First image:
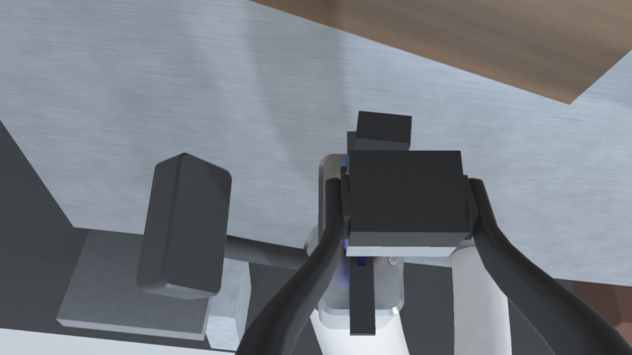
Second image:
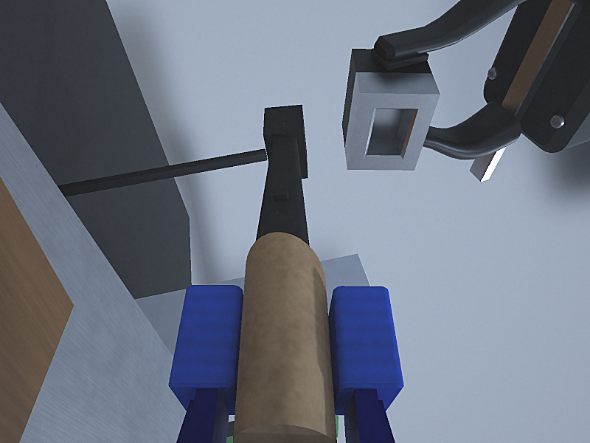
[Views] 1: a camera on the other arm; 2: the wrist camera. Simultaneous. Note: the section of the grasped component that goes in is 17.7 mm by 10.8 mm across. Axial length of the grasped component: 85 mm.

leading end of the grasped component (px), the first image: (384, 126)
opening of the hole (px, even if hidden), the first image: (395, 219)
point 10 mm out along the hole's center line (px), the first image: (391, 229)
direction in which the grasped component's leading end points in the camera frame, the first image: [-0.01, -0.40, -0.92]
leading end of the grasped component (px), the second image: (286, 129)
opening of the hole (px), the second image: (389, 135)
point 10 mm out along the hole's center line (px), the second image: (394, 157)
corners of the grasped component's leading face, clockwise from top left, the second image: (265, 107), (301, 104), (305, 149), (273, 151)
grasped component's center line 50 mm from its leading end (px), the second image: (287, 272)
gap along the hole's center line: 0 mm
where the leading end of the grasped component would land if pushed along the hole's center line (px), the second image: (286, 129)
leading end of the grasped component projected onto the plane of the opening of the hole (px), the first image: (384, 126)
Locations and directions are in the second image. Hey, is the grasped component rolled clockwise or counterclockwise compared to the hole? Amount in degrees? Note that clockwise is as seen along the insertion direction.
counterclockwise, 6.6°
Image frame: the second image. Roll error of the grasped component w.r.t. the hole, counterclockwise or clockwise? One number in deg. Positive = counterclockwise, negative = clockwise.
6.6
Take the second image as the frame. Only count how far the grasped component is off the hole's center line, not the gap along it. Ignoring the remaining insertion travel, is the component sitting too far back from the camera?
No.
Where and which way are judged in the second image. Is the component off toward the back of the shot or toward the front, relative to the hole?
Toward the front
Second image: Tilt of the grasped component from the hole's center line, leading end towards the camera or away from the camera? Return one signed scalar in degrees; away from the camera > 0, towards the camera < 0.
-0.2
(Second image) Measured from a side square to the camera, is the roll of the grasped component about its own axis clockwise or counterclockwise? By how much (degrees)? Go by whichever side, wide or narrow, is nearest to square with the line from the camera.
counterclockwise, 6.3°
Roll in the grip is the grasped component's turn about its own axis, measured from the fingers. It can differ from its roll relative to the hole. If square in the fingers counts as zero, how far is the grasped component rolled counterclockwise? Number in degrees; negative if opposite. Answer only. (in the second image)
6.6
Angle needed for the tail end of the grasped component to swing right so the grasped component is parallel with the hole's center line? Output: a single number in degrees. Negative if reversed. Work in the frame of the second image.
-0.7
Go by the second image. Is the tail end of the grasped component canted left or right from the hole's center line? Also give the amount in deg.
right, 0.7°
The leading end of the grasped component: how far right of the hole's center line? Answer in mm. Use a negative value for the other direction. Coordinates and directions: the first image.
-11
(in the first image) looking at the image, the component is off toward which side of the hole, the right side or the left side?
the left side
